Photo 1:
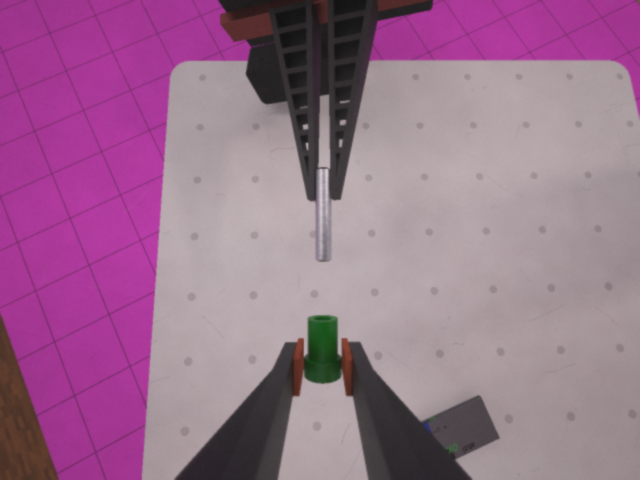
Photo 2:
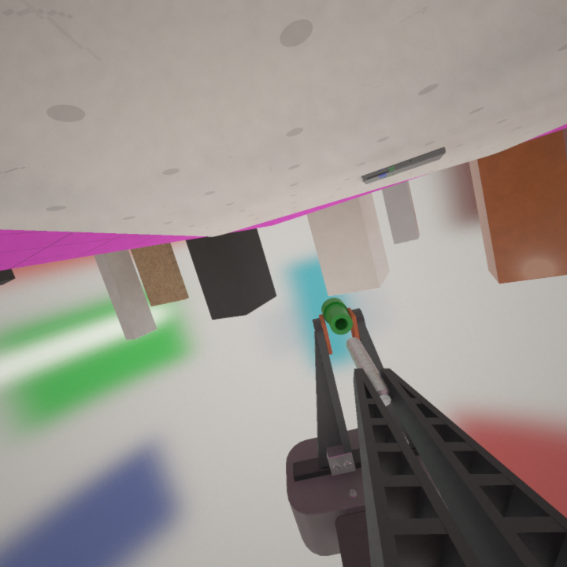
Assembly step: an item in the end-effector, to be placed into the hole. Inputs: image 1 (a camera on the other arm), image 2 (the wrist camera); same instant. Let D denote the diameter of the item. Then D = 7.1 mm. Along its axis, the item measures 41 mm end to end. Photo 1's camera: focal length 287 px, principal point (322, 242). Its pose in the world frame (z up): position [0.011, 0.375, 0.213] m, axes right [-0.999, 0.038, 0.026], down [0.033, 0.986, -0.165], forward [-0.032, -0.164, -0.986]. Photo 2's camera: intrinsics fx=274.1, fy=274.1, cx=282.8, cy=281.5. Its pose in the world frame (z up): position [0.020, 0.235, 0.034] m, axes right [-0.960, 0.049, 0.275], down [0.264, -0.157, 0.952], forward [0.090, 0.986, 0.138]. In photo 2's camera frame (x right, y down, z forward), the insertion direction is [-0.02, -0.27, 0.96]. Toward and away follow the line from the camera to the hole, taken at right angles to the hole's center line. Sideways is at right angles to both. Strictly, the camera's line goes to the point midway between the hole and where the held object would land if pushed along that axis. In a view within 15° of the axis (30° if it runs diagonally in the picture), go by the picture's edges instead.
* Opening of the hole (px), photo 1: (322, 318)
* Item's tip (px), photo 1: (323, 261)
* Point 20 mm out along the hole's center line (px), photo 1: (322, 270)
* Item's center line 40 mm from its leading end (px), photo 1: (323, 170)
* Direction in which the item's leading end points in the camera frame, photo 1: [0.00, 1.00, -0.03]
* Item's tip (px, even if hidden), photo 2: (352, 342)
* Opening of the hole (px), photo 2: (341, 324)
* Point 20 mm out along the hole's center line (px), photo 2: (350, 341)
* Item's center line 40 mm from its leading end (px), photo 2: (383, 399)
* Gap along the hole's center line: 23.8 mm
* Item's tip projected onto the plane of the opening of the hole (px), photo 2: (341, 322)
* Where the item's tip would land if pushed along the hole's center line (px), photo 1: (323, 317)
